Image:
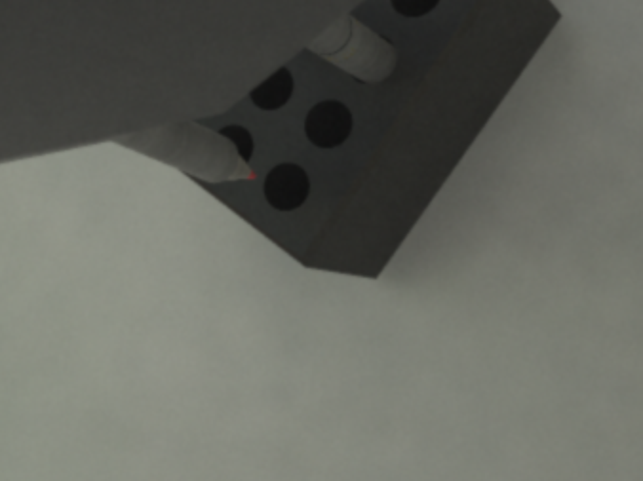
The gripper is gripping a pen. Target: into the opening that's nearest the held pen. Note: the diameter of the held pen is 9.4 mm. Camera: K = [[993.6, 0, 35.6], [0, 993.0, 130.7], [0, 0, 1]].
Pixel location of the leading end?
[253, 176]
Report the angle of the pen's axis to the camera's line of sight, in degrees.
30°
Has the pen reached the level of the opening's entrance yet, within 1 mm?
no
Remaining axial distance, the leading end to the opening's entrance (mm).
9 mm
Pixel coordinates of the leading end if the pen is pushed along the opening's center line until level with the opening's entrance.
[272, 182]
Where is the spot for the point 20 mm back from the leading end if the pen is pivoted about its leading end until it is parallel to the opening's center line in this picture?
[207, 162]
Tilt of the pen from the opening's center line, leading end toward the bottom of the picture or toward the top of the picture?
down
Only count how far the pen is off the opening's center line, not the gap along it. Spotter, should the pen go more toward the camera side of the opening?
Yes
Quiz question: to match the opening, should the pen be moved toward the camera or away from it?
Toward it
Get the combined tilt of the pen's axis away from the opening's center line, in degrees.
4°
